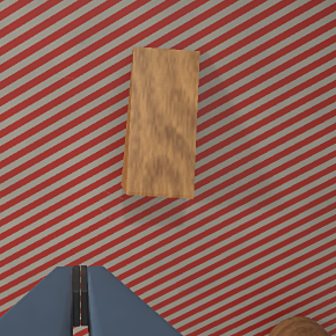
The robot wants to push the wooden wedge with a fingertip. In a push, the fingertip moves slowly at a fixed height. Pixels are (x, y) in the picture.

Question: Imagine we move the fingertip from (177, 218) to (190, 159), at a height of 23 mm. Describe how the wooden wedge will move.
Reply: It slides, and turns counterclockwise by about 15° (seen from above).
